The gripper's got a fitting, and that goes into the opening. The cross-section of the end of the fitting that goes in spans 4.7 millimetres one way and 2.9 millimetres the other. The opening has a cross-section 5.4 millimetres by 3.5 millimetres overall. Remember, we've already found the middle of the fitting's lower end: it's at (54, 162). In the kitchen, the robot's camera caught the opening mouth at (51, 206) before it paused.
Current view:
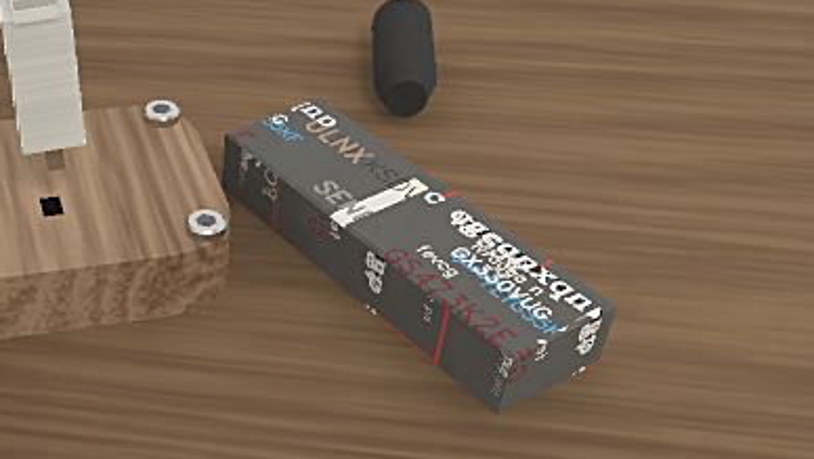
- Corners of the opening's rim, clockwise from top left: (39, 198), (59, 196), (64, 214), (43, 216)
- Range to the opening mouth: 22.2 cm
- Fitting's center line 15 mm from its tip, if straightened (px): (50, 80)
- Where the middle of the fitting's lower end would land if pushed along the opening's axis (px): (57, 212)

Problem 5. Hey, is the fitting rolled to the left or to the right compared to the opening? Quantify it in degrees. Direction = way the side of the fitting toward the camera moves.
Unclear from this view: probably between 19 degrees left and 12 degrees right. I'd look again from closer, or from another side.

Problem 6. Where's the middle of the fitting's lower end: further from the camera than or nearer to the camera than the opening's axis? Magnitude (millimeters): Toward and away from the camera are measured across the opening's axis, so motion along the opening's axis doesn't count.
2 mm nearer

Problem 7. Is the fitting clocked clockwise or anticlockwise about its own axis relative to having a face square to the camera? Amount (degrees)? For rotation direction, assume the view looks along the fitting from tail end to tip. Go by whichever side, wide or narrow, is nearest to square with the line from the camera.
Unclear from this view: somewhere between 3 degrees clockwise and 28 degrees anticlockwise. A closer look or another angle would help.

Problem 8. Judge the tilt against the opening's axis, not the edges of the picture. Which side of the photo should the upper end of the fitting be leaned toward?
The right.

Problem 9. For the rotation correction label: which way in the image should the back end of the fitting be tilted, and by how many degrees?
Right, 4°

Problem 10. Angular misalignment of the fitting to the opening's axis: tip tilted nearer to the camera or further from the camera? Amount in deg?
0 degrees
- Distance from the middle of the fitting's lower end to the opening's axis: 2 mm
